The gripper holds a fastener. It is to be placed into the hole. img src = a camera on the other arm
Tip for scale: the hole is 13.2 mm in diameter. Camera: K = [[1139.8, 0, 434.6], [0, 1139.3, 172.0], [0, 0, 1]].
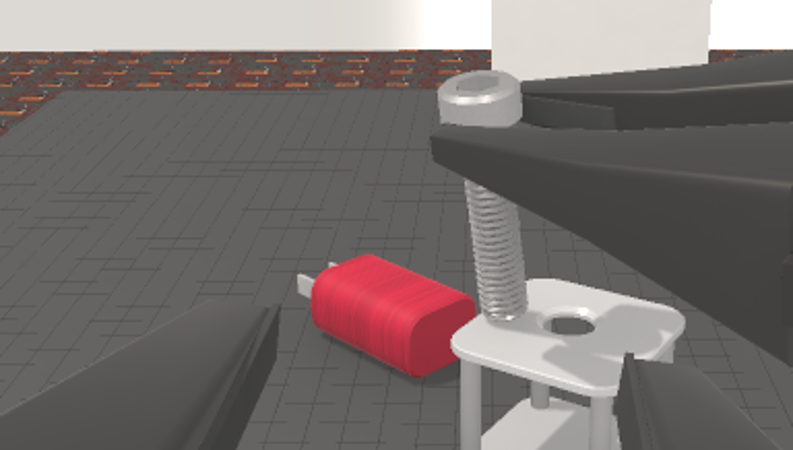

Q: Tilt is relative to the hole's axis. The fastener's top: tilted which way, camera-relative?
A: Toward the camera.
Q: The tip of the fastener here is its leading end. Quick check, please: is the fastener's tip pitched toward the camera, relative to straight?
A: No
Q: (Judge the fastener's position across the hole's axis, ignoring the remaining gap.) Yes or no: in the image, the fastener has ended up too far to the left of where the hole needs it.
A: Yes
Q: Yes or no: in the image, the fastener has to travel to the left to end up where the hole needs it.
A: No
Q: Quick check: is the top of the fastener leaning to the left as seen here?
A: Yes.
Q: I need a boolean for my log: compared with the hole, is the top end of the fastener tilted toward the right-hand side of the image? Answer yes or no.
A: no
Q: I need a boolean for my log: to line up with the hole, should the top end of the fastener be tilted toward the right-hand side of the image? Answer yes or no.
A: yes
